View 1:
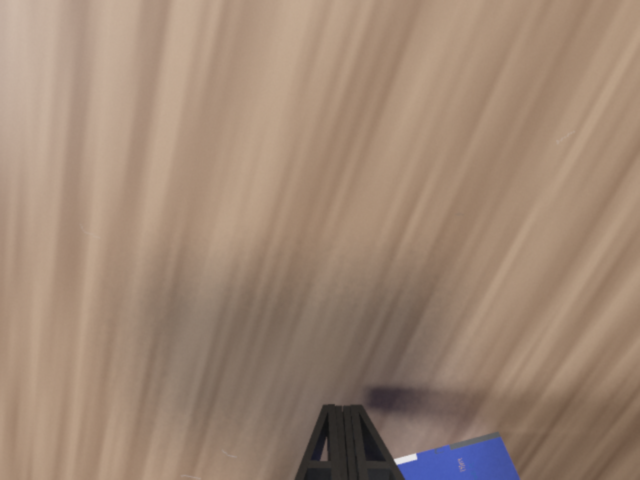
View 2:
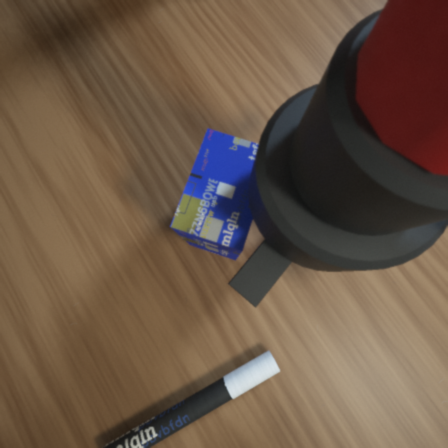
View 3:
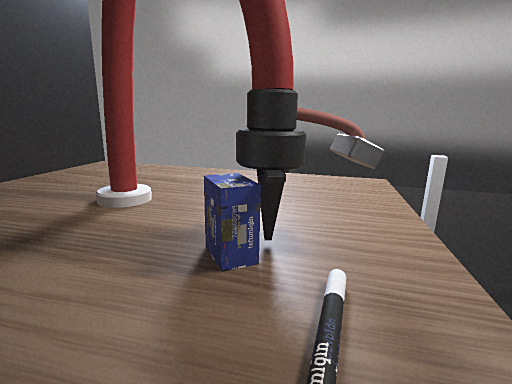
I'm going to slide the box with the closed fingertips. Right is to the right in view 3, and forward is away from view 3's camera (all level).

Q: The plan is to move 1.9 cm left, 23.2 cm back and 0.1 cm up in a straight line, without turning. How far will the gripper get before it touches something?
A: About 1.5 cm
